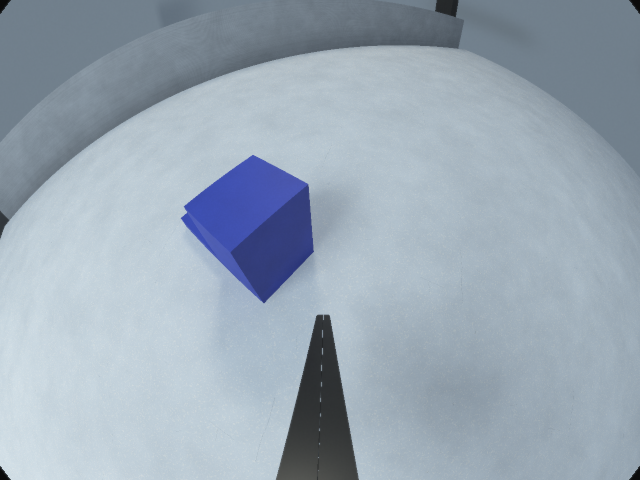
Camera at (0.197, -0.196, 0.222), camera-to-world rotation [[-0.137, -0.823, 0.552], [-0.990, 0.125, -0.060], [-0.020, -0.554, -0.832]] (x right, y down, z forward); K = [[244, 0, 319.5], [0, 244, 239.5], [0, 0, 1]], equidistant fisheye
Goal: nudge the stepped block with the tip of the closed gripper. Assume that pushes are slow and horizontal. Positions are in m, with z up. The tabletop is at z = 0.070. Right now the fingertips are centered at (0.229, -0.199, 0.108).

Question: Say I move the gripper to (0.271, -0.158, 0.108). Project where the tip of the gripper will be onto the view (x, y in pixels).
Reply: (241, 254)

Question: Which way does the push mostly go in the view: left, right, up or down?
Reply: left

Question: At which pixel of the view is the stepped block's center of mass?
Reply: (248, 229)

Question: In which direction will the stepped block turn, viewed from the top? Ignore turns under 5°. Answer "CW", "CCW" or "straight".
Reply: CW

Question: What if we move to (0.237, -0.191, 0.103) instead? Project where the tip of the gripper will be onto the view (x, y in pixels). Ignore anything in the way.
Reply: (304, 306)

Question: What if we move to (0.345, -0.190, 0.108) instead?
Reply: (288, 164)

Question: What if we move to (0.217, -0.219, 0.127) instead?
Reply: (377, 323)

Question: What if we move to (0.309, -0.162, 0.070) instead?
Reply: (261, 235)
